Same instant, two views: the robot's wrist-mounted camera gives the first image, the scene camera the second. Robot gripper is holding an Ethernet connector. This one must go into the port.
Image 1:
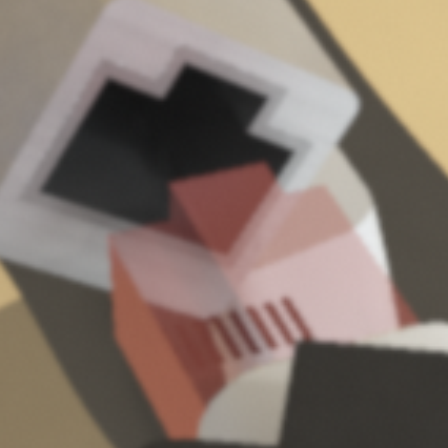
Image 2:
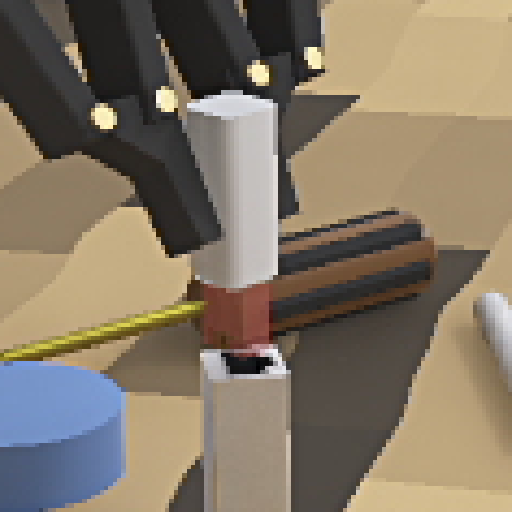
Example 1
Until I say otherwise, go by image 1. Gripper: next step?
Twist the Ethernet connector 34.5° clockwise, as seen from its back end. Move the Ethernet connector 2.9 mm closer to the camera. Then guide it straight in.
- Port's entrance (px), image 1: (170, 170)
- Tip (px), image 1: (218, 258)
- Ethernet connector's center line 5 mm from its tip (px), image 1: (254, 318)
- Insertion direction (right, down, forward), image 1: [-0.44, -0.71, 0.55]
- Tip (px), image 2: (236, 347)
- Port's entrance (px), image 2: (243, 362)
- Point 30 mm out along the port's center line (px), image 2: (240, 218)
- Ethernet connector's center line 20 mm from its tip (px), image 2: (233, 251)
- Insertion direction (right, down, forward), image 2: [0.03, 0.93, 0.37]
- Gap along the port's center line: 4.2 mm
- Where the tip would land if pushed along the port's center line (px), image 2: (236, 368)
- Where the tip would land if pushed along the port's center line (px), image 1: (188, 210)
